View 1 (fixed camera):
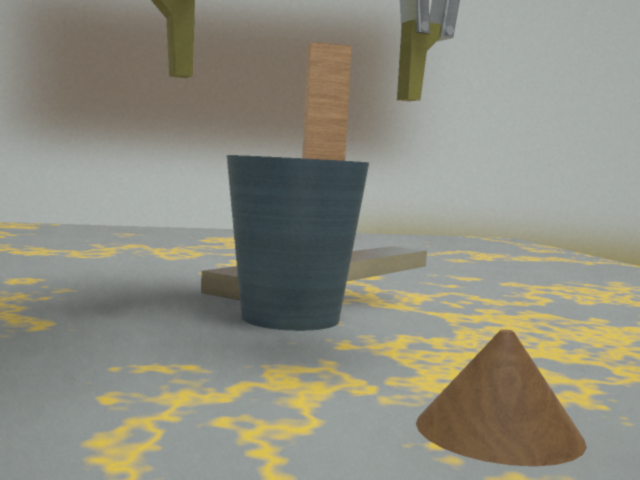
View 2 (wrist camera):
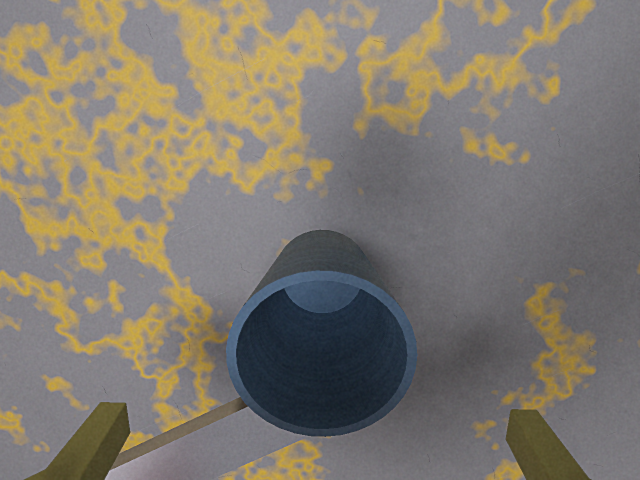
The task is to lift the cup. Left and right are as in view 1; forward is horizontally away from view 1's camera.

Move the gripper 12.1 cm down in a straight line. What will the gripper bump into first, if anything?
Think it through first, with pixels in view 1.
Path of the gripper's tip: (303, 89) to (291, 342)
Height above the table: 11.0 cm to -1.1 cm
After 10.7 cm, the body of the gripper hits the cup at (244, 156).
Answer: The cup
